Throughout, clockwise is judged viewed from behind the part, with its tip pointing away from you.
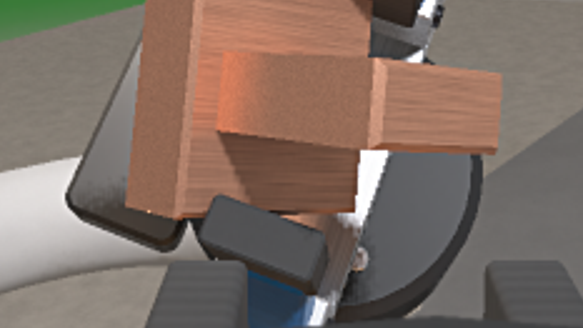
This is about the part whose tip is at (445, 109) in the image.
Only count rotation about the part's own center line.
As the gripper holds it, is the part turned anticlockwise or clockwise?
clockwise
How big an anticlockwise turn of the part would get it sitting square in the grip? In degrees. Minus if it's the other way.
22
